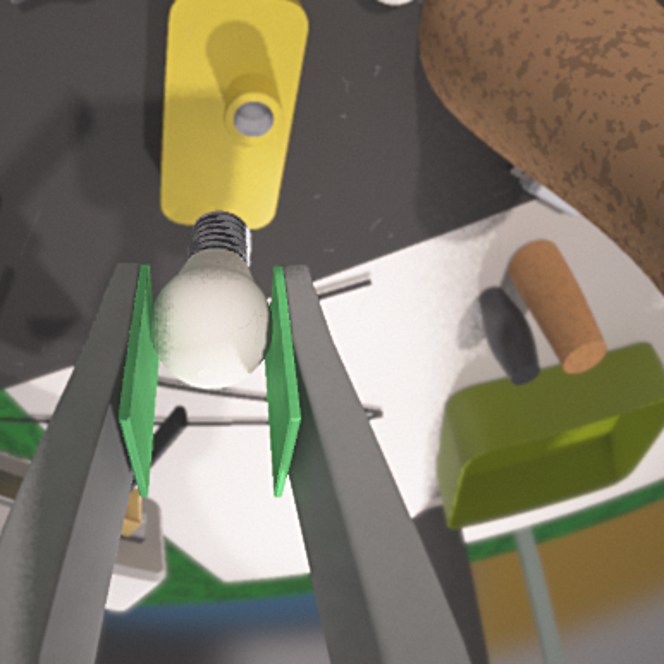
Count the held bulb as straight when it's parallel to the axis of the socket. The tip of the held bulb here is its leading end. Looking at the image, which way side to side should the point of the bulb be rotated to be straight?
Left

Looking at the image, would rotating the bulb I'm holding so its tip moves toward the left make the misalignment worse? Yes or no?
No

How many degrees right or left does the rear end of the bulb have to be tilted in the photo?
2.8° right.

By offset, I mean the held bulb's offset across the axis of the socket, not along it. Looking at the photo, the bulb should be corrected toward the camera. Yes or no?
No

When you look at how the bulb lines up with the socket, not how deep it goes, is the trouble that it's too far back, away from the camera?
No

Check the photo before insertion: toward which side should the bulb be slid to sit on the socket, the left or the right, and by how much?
The right, 8.7 mm

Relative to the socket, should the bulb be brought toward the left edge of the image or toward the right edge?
It should be brought toward the right edge.

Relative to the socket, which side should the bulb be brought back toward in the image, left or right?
Right
